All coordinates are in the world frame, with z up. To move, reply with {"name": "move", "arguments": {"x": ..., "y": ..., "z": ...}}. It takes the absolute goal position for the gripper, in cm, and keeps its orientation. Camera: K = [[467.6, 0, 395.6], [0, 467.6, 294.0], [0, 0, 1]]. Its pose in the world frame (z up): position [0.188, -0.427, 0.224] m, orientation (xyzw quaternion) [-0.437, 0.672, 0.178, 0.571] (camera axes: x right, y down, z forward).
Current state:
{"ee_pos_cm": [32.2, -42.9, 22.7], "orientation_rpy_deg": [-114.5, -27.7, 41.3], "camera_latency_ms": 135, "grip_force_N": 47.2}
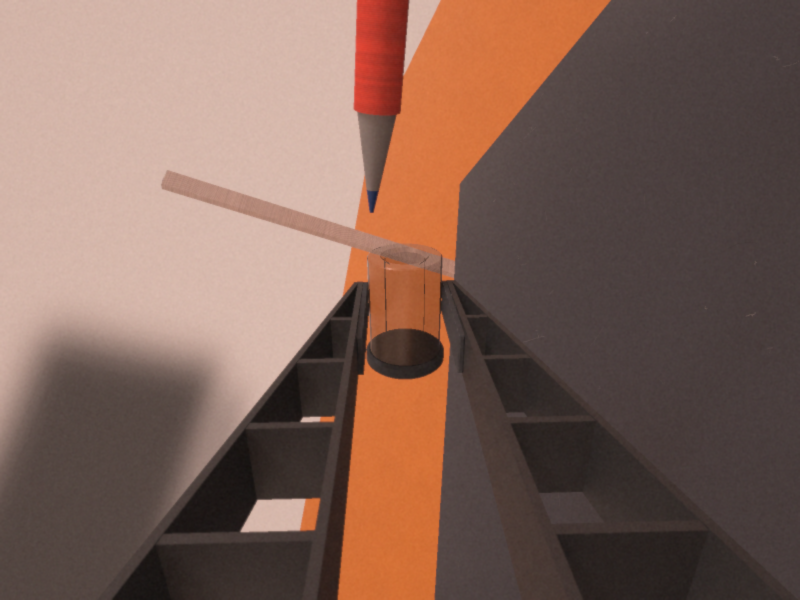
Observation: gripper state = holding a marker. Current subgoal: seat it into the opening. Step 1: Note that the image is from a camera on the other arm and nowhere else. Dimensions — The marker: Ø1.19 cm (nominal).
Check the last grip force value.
47.2 N
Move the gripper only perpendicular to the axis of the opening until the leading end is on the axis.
{"name": "move", "arguments": {"x": 32.9, "y": -42.9, "z": 21.7}}
